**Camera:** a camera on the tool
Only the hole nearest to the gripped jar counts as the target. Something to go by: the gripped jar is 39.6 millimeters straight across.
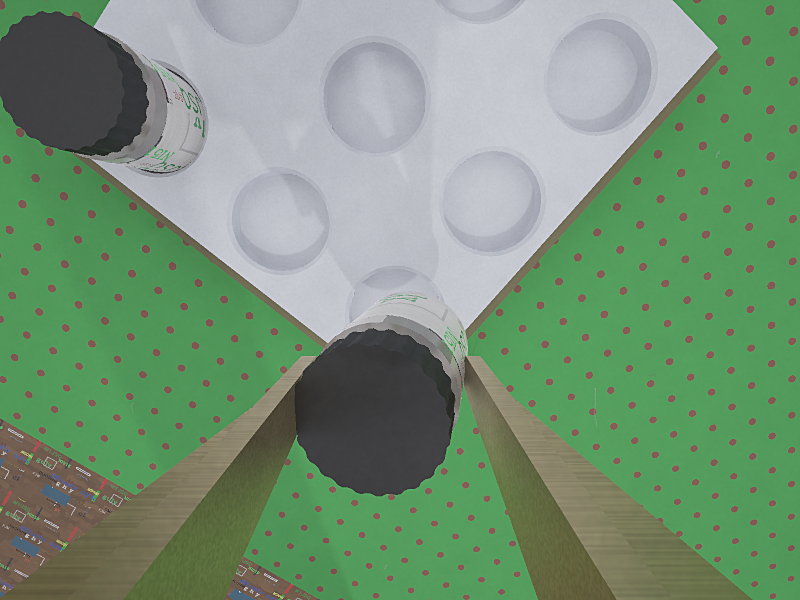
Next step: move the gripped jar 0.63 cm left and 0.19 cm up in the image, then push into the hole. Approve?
No. Swing the gripped jar's tail end 12° right, pivoting on its leading end. Then make that move, and push it straight in.
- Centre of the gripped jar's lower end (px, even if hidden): (412, 344)
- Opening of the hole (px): (395, 316)
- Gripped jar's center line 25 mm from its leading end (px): (397, 370)
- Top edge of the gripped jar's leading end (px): (412, 295)
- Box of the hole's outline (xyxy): [348, 269, 442, 361]
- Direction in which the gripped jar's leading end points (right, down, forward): [0.20, -0.21, 0.96]
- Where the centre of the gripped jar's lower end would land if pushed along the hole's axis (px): (409, 320)
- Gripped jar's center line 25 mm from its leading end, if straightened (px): (414, 369)
